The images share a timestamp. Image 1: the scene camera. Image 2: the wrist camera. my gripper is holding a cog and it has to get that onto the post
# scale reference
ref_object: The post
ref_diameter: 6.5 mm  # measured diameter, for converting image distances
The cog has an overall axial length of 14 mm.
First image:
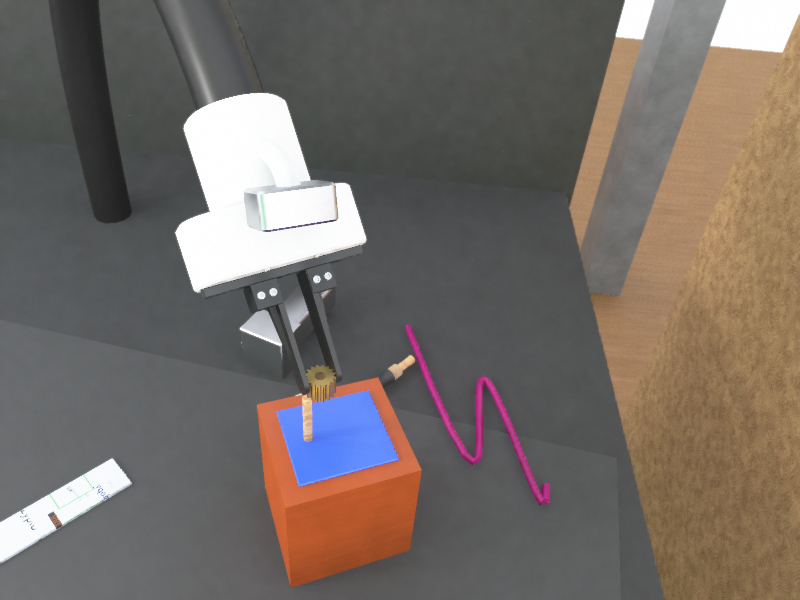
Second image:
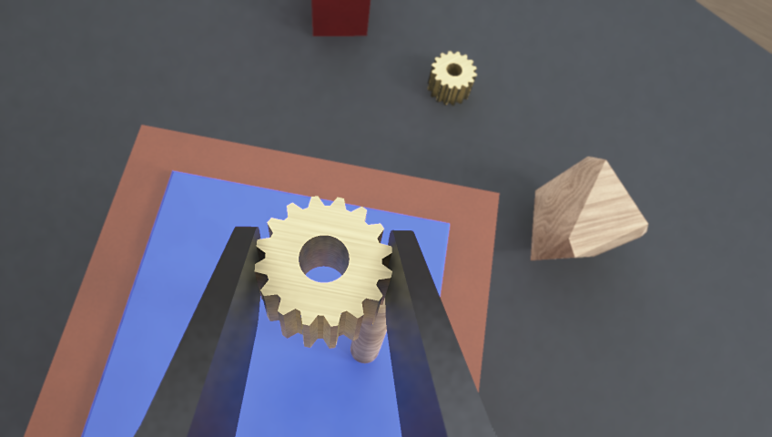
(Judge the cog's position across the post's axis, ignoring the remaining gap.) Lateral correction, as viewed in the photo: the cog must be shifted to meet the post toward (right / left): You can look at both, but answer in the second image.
Right
